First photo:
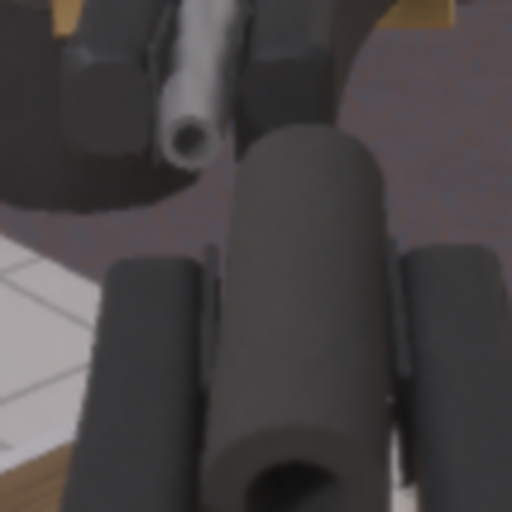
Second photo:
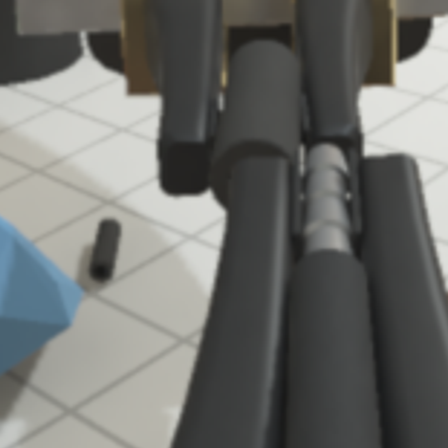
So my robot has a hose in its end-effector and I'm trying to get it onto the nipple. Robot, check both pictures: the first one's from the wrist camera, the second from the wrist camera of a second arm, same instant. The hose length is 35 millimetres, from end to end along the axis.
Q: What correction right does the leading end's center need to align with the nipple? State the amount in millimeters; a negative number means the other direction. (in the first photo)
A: -8.0
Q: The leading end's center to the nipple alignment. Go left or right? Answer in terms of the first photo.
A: left
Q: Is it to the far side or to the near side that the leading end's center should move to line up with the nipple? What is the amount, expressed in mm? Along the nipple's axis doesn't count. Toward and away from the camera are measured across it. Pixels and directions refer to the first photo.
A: near side, 1.7 mm
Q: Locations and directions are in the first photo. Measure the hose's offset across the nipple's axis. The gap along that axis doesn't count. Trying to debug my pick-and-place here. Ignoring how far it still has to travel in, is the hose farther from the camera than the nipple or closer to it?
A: Farther
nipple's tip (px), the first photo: [191, 142]
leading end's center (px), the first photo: [309, 189]
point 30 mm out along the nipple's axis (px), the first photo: [152, 394]
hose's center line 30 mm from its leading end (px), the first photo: [298, 452]
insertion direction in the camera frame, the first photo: [0.03, -0.36, 0.93]
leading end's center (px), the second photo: [254, 181]
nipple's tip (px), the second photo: [324, 161]
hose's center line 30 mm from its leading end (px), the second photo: [263, 87]
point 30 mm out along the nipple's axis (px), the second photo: [322, 69]
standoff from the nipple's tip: 1.7 mm
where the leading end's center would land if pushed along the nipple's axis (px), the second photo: [253, 187]
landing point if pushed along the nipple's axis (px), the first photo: [310, 177]
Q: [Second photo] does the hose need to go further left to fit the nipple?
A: no
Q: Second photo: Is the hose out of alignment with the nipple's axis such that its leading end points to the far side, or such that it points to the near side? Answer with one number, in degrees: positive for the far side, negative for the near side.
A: 0
